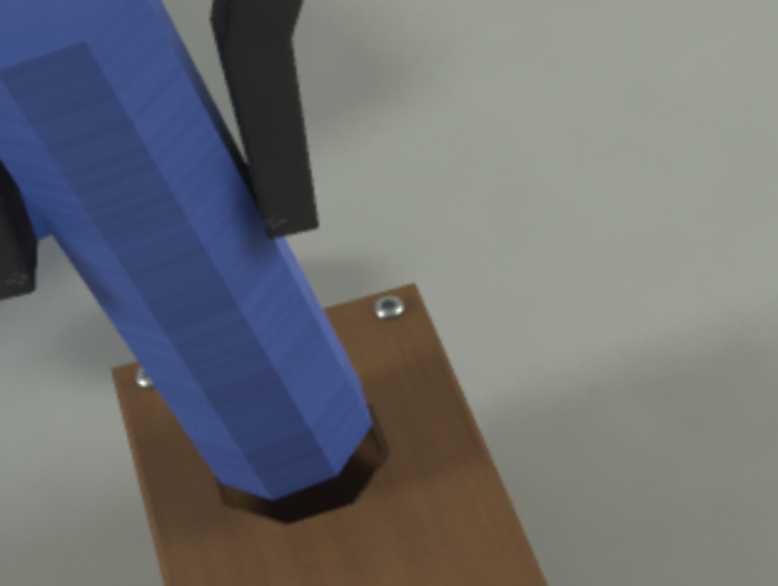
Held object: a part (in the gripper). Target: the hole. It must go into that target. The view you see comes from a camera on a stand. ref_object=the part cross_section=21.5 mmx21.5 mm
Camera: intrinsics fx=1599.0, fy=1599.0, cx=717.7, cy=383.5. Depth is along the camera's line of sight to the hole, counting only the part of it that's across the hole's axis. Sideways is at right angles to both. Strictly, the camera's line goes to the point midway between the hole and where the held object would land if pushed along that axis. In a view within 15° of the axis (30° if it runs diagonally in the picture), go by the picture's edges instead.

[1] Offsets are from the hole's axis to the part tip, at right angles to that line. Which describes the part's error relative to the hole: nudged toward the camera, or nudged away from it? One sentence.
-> It's nudged toward the camera.
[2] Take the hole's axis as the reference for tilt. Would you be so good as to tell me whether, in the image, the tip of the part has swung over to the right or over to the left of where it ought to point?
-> It has swung 9.7° over to the right.
